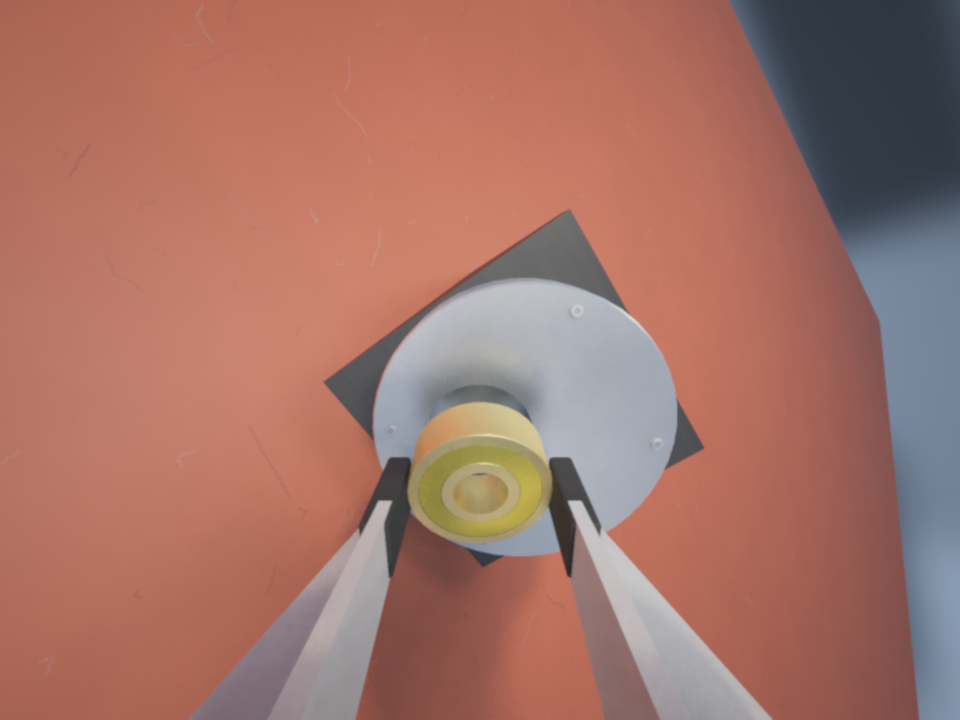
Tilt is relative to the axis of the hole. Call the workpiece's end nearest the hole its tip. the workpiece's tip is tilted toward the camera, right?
yes
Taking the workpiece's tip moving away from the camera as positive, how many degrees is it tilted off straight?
-9°
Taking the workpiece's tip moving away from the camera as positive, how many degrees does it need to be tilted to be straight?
9°
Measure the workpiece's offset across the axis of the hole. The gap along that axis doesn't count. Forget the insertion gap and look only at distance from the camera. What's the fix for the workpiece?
Move it away from the camera.
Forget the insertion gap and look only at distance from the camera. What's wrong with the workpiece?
Too close to the camera.
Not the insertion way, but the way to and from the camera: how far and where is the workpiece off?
3.7 mm too close to the camera
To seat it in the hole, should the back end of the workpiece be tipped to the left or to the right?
left
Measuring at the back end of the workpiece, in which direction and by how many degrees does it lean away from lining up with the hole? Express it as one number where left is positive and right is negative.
-2°
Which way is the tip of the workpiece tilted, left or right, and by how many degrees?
Left, 2 degrees
